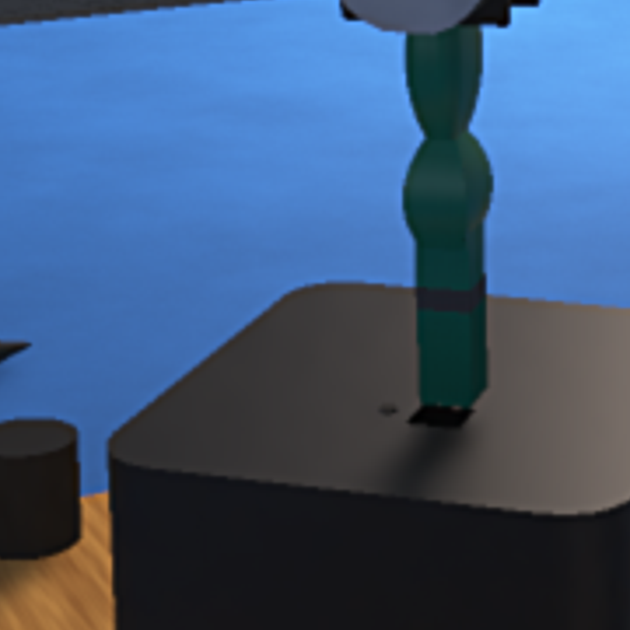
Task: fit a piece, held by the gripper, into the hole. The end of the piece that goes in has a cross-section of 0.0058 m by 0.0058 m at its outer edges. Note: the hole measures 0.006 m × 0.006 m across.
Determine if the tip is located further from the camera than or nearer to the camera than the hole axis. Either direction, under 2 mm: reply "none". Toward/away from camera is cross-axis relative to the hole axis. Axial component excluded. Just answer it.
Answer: none
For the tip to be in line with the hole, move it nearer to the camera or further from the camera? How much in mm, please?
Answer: 0.0 mm
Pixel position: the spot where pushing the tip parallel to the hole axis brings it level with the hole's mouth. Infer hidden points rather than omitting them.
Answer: [454, 416]
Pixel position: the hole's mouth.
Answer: [440, 416]
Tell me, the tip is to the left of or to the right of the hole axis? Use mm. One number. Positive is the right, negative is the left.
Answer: 1.4
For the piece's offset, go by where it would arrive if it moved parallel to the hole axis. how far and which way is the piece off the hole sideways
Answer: 1.4 mm right
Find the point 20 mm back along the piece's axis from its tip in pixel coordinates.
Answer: [449, 215]
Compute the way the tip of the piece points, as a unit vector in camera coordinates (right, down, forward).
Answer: [-0.01, 0.96, 0.27]
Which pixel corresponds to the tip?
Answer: [454, 396]
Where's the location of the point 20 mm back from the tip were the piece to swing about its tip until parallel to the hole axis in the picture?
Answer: [455, 215]
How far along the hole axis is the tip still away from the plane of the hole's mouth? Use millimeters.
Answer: 2.3 mm
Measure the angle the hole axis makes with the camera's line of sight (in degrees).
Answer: 68°
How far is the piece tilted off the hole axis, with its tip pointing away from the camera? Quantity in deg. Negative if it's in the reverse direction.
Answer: 0
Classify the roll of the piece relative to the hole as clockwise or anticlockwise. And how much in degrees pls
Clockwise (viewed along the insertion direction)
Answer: Unclear from this view: somewhere between 11° clockwise and 19° anticlockwise. A closer look or another angle would help.
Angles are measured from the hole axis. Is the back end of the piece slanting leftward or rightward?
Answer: It slants leftward.
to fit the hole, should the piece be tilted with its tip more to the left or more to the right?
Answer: left
